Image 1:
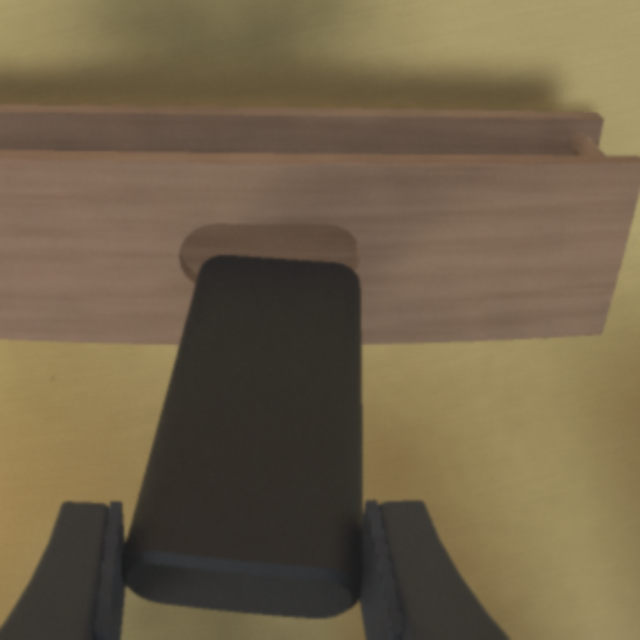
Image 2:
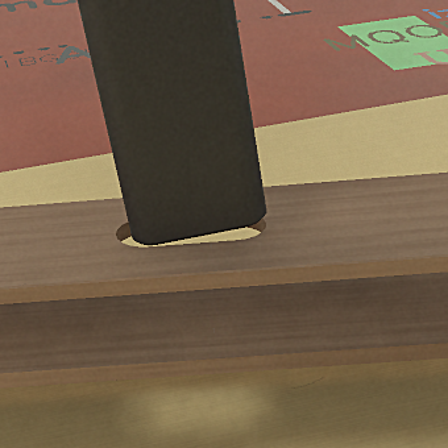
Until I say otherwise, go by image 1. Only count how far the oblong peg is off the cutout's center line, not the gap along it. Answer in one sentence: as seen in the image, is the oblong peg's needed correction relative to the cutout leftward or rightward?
Its needed correction is leftward.

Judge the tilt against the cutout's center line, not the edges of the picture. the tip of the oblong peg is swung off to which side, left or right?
right

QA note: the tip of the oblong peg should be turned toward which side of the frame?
Left

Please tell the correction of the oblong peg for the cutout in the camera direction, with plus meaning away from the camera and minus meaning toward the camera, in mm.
-4.1 mm
